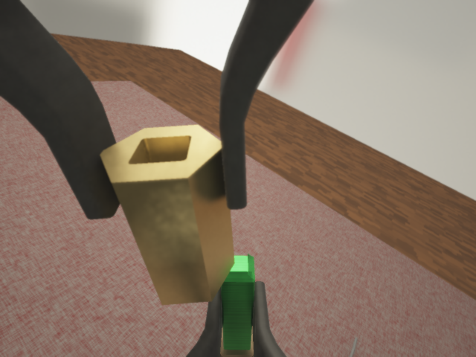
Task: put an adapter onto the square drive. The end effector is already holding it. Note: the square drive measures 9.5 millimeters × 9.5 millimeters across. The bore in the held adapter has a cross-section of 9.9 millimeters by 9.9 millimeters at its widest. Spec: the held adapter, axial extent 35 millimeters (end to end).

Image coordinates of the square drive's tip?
(238, 263)

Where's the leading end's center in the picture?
(191, 267)

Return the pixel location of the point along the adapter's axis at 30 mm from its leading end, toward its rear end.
(168, 171)

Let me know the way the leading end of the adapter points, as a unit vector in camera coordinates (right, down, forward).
[0.04, 0.82, 0.58]

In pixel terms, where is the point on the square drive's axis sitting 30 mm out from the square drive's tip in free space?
(239, 170)

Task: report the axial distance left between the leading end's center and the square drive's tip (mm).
4 mm

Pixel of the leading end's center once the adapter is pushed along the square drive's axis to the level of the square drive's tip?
(192, 276)

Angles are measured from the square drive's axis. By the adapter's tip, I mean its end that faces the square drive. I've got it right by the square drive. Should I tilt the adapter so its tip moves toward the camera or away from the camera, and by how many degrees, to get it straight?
Tip toward the camera, 5°

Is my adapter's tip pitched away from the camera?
Yes.

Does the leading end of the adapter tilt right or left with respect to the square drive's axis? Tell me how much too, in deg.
right, 4°

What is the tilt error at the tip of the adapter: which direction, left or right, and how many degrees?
Right, 4°

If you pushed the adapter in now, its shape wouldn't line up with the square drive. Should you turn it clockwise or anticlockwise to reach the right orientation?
Turn it clockwise.

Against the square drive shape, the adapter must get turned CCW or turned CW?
CW

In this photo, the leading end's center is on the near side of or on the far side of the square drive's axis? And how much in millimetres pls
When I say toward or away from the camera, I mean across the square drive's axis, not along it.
near side, 3 mm

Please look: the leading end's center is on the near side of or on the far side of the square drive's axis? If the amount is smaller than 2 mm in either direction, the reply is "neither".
near side
